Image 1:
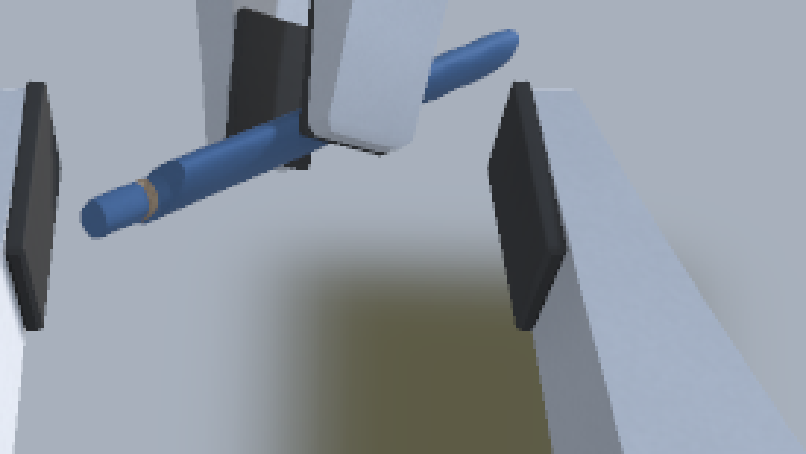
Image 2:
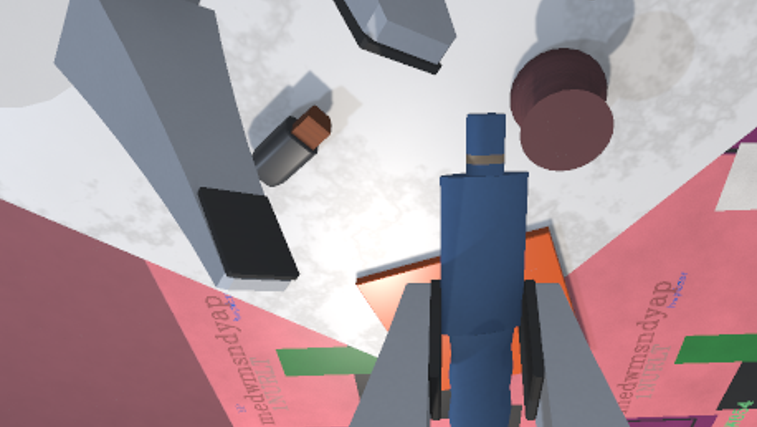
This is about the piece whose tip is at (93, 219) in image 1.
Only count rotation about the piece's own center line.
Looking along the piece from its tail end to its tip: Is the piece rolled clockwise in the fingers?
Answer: Yes
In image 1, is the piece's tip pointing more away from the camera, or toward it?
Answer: Toward
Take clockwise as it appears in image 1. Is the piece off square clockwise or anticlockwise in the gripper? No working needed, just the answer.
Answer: Anticlockwise
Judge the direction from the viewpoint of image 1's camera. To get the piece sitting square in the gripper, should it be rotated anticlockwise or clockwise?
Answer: Clockwise
